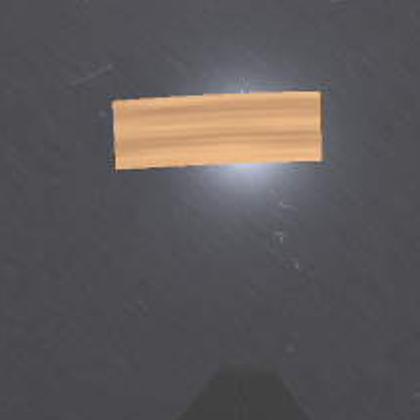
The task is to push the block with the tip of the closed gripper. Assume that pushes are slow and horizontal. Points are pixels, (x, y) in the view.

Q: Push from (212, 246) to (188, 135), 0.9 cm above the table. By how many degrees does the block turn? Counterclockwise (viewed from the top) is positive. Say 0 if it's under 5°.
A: -20

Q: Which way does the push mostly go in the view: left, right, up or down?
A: up
